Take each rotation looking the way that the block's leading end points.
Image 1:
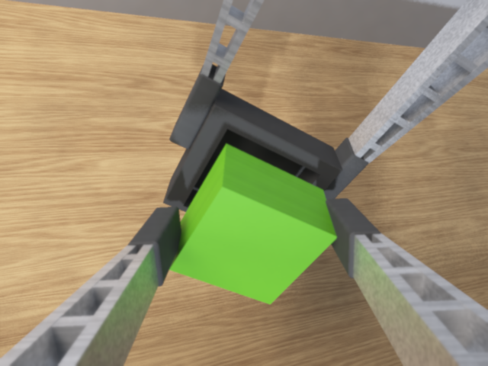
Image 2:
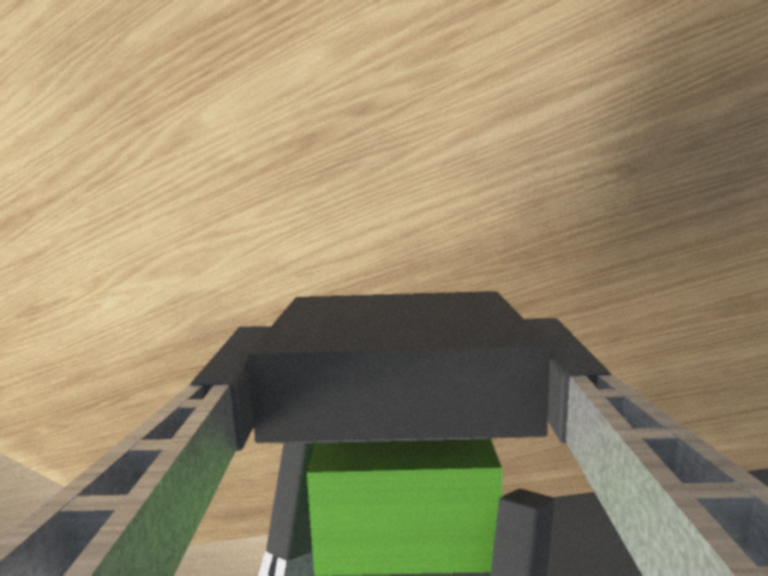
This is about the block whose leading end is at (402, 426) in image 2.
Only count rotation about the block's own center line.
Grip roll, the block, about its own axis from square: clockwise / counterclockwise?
clockwise
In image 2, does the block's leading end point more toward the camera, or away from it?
toward
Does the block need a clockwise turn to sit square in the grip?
no
